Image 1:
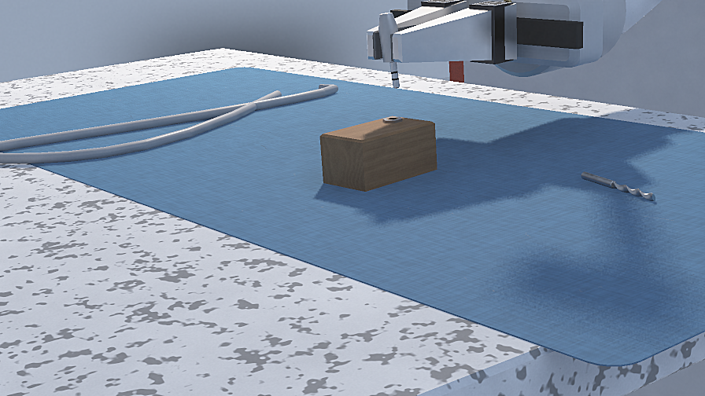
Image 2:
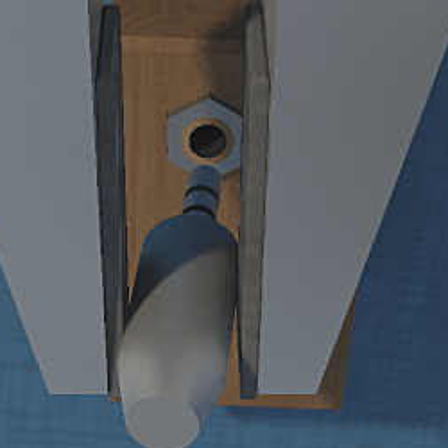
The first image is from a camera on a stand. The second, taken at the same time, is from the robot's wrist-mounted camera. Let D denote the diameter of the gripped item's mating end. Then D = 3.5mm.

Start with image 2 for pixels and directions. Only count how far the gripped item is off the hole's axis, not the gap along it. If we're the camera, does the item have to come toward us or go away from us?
away from us
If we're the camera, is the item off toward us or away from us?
toward us
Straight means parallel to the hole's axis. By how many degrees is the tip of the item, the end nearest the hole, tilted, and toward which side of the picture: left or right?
5° to the right
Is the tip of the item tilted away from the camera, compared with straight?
No
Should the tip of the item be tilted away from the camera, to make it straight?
Yes
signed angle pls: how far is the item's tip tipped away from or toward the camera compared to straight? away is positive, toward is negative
-2°
